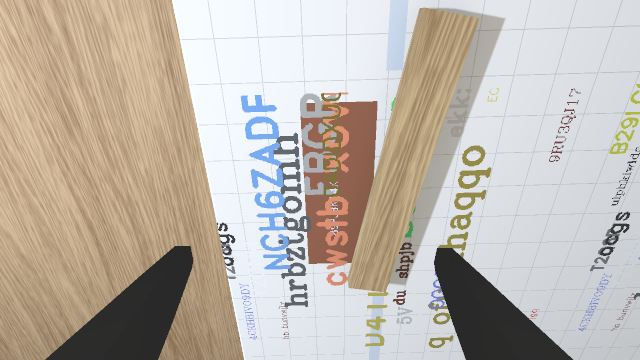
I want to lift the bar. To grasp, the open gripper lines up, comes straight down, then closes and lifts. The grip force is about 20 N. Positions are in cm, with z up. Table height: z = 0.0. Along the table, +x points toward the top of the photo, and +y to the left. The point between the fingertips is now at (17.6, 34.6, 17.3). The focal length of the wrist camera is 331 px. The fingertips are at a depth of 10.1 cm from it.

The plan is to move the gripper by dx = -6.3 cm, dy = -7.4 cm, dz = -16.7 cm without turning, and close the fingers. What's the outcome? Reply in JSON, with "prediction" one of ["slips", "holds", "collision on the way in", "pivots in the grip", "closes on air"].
{"prediction": "holds"}

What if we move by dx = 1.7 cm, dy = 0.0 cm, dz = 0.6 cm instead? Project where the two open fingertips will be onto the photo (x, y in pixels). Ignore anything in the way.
(173, 215) and (452, 218)

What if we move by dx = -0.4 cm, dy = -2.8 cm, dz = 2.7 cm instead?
(274, 339) and (584, 340)

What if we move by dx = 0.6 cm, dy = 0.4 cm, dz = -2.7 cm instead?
(203, 191) and (403, 193)

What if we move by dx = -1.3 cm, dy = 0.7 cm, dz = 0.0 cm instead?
(177, 284) and (407, 286)
